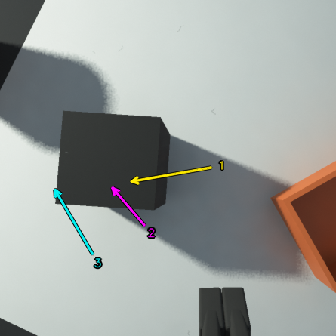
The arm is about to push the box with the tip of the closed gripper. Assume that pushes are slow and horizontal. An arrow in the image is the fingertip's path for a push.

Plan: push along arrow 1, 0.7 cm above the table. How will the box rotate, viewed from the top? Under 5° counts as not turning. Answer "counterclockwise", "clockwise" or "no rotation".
clockwise
